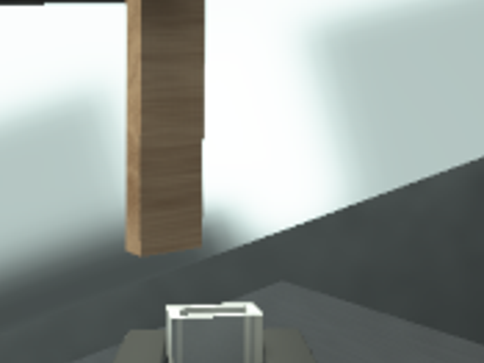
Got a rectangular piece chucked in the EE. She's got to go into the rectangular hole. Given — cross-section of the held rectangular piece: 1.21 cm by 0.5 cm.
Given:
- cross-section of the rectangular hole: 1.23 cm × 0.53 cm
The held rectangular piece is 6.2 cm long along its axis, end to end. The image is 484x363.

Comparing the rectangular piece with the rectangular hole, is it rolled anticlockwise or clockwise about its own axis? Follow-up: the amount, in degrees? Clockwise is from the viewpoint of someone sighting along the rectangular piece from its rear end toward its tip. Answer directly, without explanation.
25.8 degrees anticlockwise

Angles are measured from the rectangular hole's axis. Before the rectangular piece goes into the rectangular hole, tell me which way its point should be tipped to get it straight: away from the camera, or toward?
Toward

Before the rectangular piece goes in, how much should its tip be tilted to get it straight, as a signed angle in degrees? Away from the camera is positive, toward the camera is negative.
-5.8°

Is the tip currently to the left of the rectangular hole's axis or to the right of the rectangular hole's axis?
left

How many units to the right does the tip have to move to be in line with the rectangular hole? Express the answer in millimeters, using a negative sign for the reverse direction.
+8.4

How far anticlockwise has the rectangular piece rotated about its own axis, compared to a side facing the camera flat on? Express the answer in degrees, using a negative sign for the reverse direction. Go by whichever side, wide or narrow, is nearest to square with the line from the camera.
+30.8

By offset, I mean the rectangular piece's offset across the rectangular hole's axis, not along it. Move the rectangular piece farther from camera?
Yes

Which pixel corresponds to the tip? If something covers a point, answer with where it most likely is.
(164, 248)

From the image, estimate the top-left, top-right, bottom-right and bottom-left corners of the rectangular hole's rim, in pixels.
(177, 308), (244, 305), (250, 312), (180, 315)

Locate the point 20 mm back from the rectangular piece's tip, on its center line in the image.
(165, 131)

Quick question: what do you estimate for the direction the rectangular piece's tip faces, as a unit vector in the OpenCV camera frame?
[-0.02, 0.96, 0.28]

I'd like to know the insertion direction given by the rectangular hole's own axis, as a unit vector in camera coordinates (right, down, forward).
[0.01, 0.98, 0.18]

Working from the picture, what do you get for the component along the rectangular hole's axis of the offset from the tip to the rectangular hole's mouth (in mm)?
11.9

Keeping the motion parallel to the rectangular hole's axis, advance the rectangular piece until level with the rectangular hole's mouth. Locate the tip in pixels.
(165, 316)

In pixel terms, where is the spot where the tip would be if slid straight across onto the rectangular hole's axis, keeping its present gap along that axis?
(212, 244)
